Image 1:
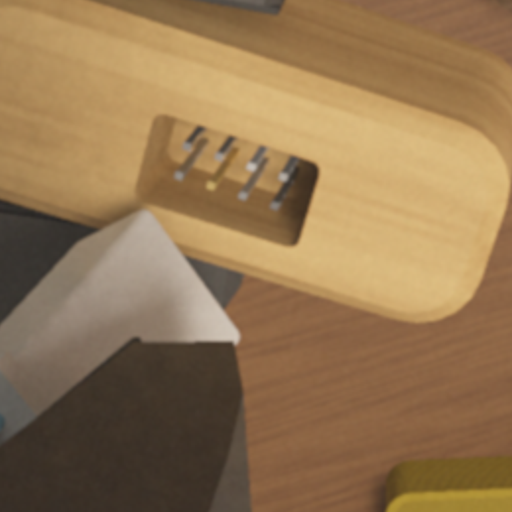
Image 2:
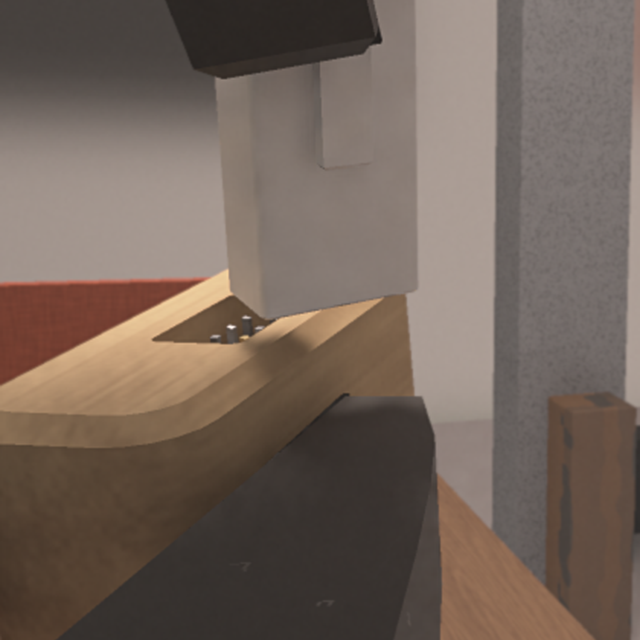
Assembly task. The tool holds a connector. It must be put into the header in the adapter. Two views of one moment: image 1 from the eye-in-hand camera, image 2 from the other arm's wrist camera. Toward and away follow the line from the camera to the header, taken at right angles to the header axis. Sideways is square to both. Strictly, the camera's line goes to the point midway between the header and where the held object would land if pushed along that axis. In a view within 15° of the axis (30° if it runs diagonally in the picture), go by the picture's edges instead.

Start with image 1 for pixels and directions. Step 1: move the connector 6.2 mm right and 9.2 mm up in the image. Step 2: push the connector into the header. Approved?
Not yet. Swing the connector's back end 6° right and 4° up in the image, pivoting on its tip. Roll it 42° counterclockwise, as seen from its back end. Then make that move, and slide it straight in.
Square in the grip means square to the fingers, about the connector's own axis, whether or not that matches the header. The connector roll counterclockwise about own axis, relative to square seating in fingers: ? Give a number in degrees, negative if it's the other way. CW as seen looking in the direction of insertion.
28
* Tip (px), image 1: [159, 291]
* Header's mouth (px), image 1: [227, 181]
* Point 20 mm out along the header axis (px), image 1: [169, 266]
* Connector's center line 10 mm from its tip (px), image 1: [117, 345]
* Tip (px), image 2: [326, 291]
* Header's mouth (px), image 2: [235, 317]
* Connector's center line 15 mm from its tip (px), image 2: [320, 133]
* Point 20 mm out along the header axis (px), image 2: [210, 110]
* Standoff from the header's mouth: 3.7 mm
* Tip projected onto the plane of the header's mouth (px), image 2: [330, 329]
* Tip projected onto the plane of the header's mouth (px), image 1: [170, 275]
